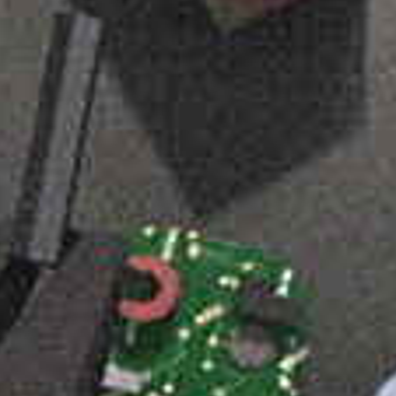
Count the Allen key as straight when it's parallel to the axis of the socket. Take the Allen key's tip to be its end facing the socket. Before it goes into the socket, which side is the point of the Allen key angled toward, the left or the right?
It's angled toward the right.
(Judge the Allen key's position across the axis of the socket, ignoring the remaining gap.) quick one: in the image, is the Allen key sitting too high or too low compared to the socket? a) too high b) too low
b
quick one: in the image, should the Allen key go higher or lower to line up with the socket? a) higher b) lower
a
